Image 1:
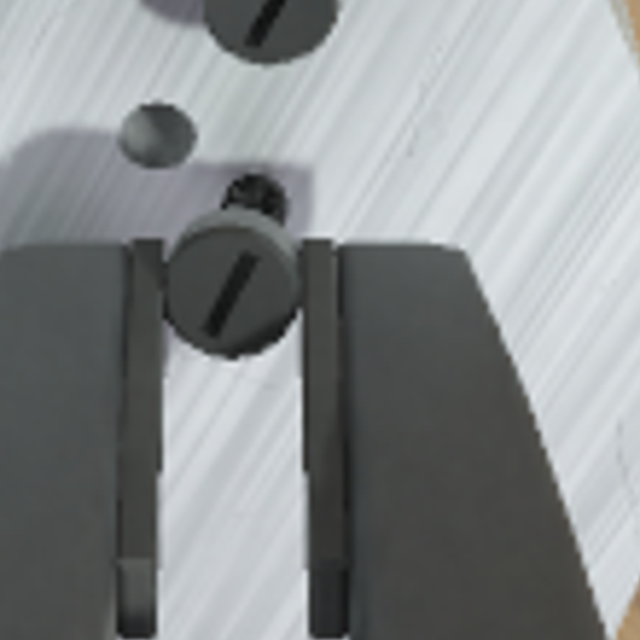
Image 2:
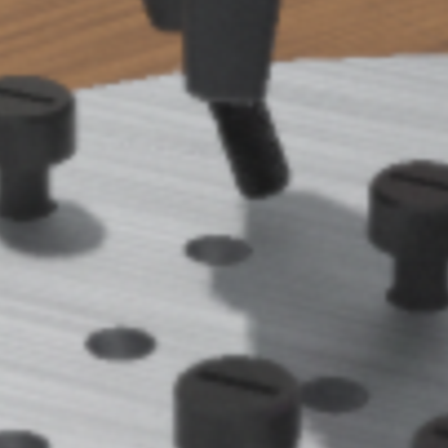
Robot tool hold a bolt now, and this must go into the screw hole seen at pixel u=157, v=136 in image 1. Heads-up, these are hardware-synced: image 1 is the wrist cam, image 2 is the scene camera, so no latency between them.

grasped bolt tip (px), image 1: (255, 203)
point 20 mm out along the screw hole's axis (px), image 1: (152, 333)
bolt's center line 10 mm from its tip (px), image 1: (242, 249)
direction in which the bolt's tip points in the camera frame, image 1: [0.08, -0.21, 0.97]
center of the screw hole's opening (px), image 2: (217, 250)
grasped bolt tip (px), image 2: (265, 184)
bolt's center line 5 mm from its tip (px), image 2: (244, 125)
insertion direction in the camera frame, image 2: [-0.03, 0.83, 0.55]
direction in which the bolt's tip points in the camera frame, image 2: [0.28, 0.74, 0.61]
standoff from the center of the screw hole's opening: 0.2 cm
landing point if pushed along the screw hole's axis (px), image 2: (264, 212)
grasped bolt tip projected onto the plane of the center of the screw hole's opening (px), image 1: (255, 184)
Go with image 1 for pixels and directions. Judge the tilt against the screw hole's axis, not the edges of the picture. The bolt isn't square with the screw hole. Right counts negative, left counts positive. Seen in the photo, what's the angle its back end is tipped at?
5°
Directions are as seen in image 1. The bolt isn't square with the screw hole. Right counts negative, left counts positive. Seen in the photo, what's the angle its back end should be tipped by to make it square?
-5°
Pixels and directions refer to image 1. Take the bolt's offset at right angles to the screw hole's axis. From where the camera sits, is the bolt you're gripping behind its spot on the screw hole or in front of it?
Behind
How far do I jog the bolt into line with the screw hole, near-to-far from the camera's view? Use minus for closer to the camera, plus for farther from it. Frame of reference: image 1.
-3 mm
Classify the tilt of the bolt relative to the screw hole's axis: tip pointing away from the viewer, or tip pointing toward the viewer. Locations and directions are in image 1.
away
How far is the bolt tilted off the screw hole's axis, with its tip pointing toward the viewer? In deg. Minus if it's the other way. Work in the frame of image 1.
-18
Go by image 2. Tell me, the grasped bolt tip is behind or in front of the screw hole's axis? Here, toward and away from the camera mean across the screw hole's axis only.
behind
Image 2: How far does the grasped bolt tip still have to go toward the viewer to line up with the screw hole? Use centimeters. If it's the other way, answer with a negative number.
0.6
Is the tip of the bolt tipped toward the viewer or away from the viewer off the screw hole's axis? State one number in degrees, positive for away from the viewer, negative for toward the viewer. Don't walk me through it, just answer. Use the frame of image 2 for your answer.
6
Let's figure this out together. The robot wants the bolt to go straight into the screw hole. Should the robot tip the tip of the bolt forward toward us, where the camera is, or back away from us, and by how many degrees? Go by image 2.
Forward toward us, 6 degrees.
